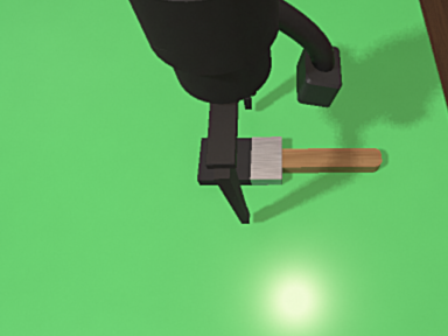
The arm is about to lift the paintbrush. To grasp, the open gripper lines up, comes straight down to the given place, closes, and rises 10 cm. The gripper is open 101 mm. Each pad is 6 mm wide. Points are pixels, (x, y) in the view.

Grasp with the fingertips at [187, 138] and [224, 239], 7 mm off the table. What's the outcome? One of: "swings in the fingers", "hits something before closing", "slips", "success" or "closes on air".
slips
